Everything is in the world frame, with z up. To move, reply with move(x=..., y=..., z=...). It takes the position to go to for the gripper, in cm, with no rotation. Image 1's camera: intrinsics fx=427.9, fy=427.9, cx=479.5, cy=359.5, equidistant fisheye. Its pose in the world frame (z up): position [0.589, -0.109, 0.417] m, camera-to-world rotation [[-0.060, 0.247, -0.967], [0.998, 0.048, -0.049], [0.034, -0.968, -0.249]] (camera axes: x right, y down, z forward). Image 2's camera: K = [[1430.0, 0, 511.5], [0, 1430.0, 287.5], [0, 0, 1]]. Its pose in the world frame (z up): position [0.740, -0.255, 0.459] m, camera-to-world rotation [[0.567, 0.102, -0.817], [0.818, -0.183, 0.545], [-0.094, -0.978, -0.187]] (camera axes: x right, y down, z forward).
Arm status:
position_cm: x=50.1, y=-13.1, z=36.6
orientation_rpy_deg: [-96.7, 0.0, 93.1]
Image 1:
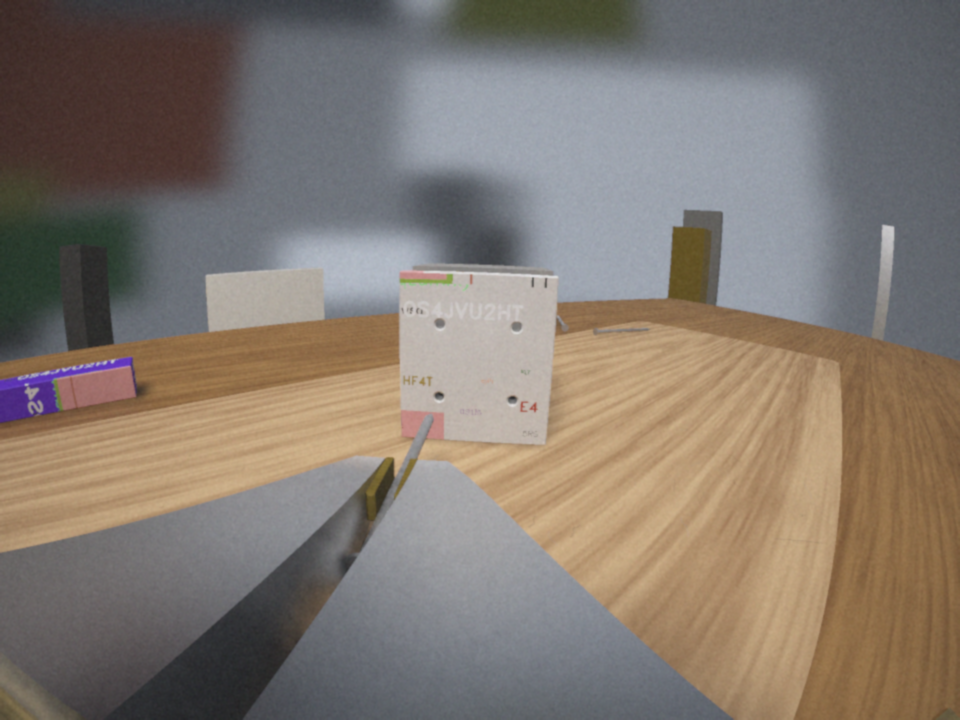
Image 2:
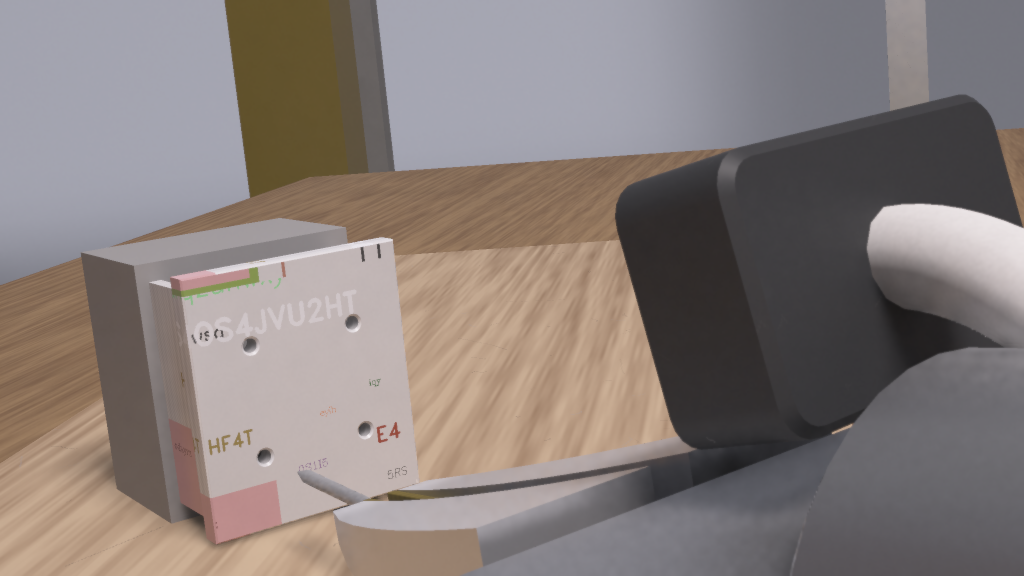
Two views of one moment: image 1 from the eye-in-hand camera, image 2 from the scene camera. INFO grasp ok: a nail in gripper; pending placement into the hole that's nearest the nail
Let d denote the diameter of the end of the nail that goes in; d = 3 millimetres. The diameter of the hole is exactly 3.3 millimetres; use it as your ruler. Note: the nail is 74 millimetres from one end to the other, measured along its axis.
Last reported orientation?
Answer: [-96.7, 0.0, 93.1]

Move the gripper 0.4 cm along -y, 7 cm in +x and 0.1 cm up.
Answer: move(x=57.1, y=-13.5, z=36.7)
